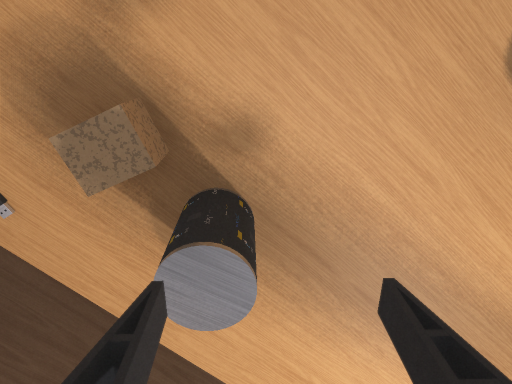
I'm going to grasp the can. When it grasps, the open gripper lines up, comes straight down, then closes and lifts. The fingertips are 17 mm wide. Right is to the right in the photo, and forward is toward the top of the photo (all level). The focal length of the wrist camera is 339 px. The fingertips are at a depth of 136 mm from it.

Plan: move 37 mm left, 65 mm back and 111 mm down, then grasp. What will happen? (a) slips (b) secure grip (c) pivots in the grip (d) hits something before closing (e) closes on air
b

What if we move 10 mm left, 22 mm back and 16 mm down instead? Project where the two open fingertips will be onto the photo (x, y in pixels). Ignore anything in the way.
(156, 314) and (340, 311)

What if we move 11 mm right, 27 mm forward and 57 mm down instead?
(205, 185) and (367, 184)

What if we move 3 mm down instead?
(167, 293) and (377, 290)

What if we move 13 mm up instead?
(157, 321) and (392, 318)
